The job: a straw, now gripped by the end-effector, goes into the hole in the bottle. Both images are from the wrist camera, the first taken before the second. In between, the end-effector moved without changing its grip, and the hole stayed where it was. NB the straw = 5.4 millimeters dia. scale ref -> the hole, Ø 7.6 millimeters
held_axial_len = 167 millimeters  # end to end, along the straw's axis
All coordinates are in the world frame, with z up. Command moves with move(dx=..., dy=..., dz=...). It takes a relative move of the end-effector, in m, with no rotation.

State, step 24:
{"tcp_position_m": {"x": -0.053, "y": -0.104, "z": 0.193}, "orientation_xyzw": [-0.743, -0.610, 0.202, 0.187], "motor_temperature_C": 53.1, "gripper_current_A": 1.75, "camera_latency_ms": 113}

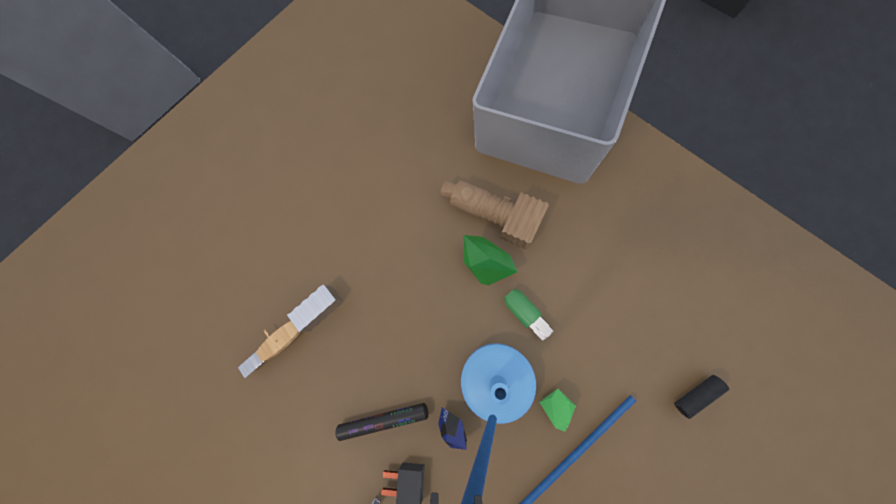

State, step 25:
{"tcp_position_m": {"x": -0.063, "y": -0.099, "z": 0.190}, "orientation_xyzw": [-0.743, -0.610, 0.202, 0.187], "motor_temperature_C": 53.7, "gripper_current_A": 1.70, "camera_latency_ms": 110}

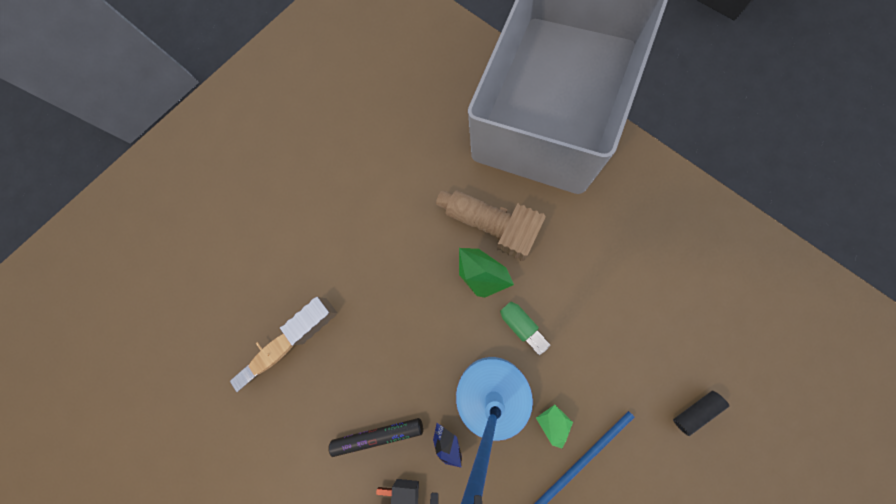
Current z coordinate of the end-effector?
0.190
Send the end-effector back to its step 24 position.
move(dx=0.010, dy=-0.005, dz=0.003)
